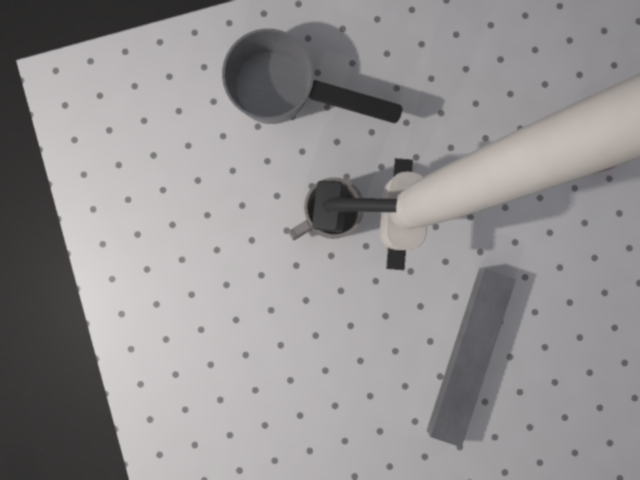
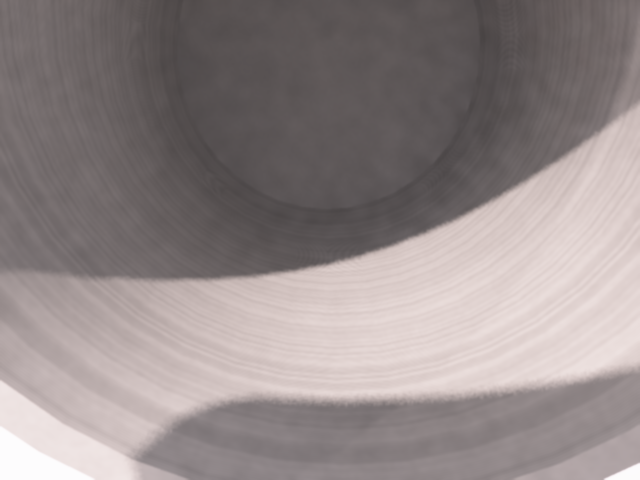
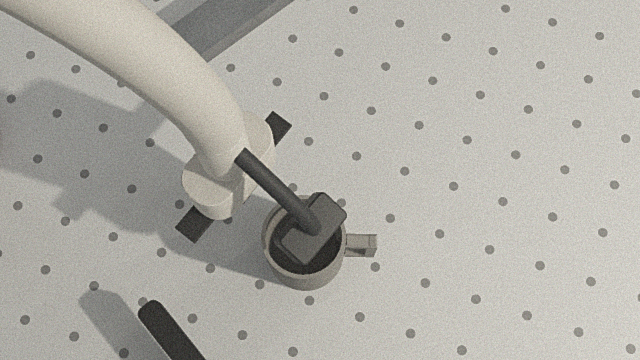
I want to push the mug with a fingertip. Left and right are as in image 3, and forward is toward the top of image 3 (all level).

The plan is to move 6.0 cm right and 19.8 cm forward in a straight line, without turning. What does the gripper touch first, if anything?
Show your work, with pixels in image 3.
Path of the gripper's tip: (243, 198) to (307, 6)
Height above the table: 1.5 cm to 1.5 cm
Nothing is in the way.
Answer: Nothing
